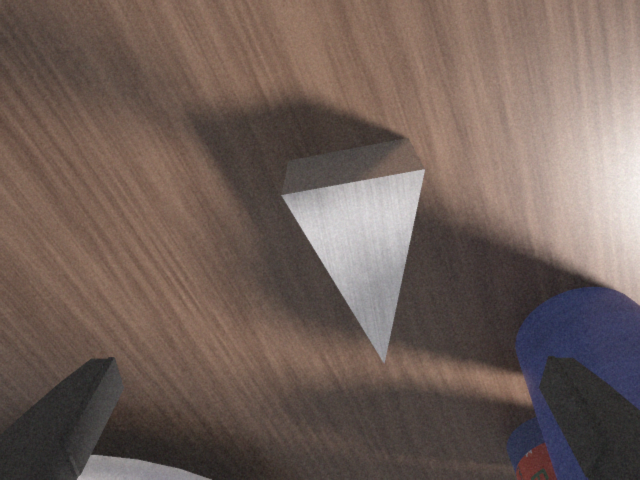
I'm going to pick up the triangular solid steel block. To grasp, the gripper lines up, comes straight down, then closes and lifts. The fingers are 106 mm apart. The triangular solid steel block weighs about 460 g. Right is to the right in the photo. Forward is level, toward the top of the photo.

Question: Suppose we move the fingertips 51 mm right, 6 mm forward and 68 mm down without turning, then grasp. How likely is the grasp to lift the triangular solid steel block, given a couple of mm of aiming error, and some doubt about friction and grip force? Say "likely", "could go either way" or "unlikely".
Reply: unlikely

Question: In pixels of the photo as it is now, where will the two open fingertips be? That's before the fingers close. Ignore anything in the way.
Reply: [323, 228] and [611, 225]

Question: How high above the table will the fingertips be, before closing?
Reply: 16 mm
